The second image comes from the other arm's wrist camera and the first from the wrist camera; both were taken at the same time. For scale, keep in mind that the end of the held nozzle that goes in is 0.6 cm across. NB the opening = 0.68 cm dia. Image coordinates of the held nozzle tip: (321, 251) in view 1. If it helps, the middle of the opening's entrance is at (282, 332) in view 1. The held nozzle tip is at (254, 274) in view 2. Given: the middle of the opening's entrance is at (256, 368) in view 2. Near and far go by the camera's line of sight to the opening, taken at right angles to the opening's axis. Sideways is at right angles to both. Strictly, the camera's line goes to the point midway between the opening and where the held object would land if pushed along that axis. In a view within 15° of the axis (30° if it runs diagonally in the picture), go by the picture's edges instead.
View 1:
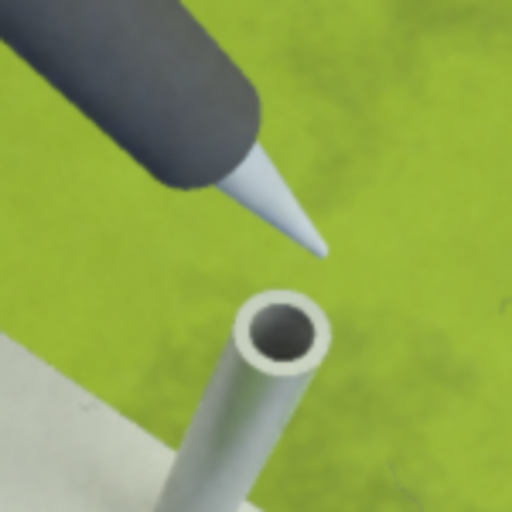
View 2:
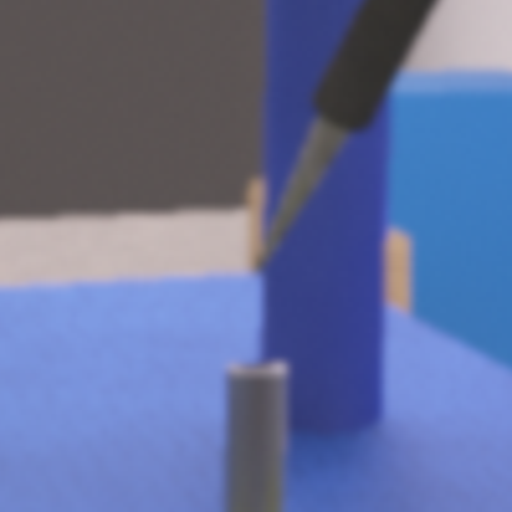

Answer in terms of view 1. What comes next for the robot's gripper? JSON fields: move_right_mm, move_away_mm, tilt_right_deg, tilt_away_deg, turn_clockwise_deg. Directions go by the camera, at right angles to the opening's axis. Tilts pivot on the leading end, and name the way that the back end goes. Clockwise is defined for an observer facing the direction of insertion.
{"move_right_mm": 0.0, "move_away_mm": -0.8, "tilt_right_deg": 24, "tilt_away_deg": 23, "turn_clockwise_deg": 0}
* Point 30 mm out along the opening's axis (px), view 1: (362, 170)
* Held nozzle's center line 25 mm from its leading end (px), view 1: (229, 158)
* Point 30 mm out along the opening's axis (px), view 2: (261, 180)
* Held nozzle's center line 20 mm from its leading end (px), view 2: (307, 174)
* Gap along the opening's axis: 15 mm
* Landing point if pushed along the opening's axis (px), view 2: (251, 368)
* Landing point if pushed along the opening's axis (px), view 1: (284, 326)
